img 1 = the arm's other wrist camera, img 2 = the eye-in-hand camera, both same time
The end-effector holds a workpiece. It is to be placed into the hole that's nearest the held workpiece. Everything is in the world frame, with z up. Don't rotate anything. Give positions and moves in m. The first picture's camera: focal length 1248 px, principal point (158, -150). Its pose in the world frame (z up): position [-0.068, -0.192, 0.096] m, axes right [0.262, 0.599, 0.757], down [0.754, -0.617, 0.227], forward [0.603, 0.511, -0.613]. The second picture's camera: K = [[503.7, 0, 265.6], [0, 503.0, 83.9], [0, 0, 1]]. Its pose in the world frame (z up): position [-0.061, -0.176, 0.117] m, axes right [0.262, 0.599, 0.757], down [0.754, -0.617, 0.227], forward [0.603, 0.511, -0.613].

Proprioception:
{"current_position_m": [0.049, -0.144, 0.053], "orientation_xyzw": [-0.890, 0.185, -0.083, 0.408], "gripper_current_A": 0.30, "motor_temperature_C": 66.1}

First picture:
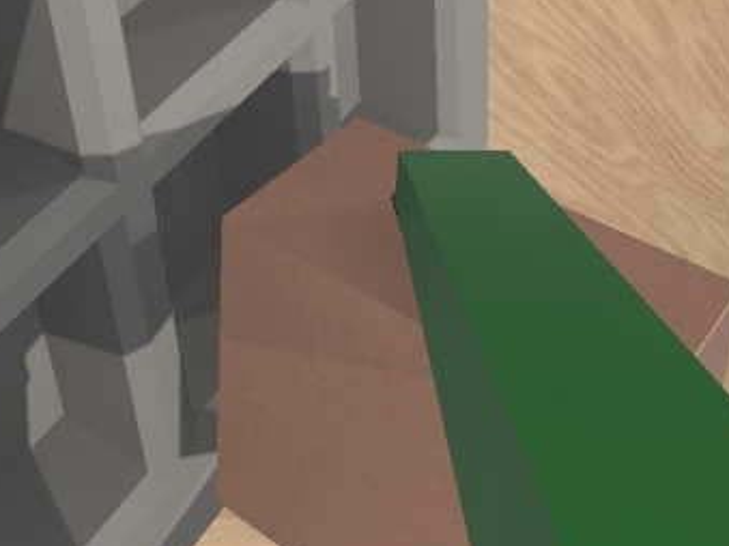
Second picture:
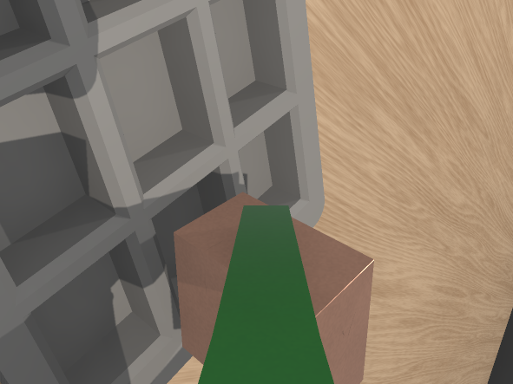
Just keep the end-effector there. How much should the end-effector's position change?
[0.000, 0.000, 0.000]
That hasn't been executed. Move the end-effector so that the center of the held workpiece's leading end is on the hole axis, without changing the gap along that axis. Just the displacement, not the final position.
[0.001, 0.005, 0.000]
